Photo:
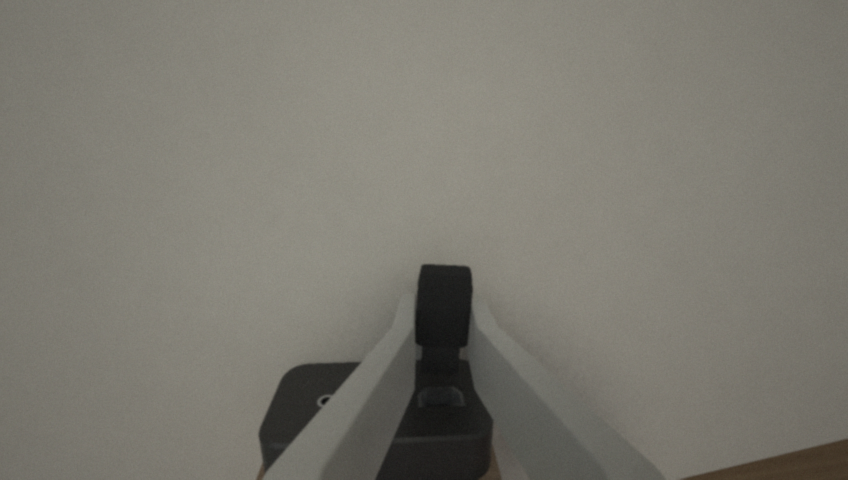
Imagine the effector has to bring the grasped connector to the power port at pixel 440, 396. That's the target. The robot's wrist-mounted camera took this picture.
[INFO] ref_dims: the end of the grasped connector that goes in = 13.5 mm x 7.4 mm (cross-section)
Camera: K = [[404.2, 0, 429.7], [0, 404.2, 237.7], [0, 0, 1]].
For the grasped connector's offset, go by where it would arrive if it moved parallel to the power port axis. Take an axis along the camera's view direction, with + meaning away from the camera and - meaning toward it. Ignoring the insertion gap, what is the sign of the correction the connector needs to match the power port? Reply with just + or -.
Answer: -
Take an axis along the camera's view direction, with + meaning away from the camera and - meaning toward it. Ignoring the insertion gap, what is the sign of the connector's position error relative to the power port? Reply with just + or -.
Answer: +
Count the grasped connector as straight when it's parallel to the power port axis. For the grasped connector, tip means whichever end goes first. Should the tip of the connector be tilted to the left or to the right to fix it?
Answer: The tip should be tilted to the right.
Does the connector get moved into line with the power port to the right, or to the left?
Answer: right
